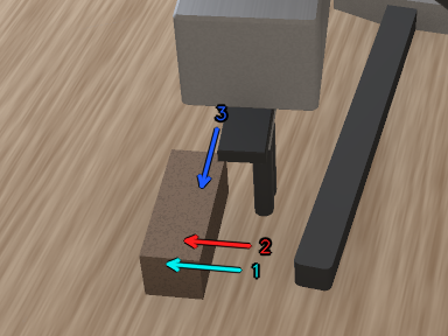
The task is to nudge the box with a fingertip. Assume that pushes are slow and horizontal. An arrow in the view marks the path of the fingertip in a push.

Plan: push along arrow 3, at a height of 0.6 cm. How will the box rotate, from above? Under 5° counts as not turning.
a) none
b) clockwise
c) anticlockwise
a
